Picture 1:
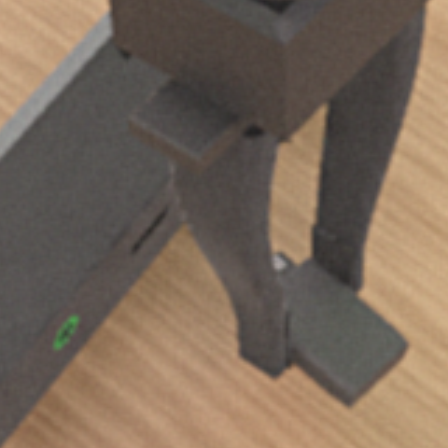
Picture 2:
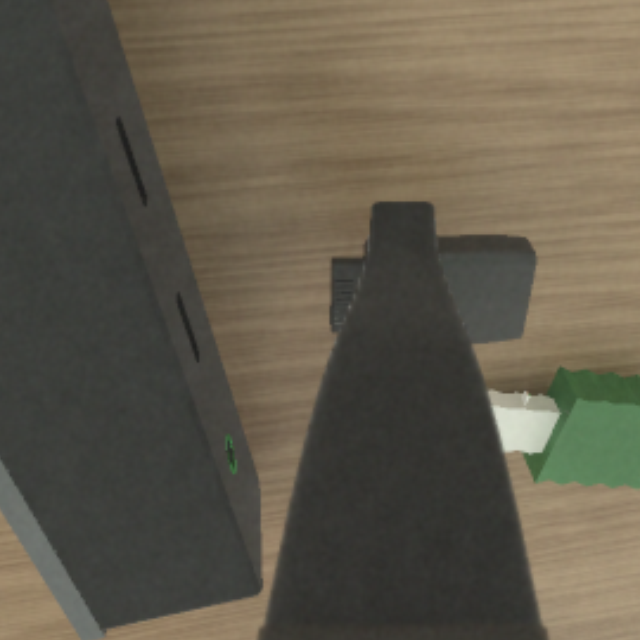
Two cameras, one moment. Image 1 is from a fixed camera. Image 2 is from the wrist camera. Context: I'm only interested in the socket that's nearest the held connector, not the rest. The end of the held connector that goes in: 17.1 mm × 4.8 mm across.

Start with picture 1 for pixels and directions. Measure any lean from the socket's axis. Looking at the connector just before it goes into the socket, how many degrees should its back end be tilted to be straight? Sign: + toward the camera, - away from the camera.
-5°
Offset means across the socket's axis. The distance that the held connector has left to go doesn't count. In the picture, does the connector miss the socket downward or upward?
It misses upward in the picture.
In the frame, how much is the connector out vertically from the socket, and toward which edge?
6 mm, toward the top edge
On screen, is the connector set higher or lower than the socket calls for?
higher
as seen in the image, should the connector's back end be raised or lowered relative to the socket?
it should be raised.
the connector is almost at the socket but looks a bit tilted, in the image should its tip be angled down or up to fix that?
its tip should be angled down.
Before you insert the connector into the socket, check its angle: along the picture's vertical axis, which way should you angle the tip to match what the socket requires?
Down
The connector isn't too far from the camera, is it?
No, it isn't.
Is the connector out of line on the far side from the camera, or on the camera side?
On the camera side, 2 mm.
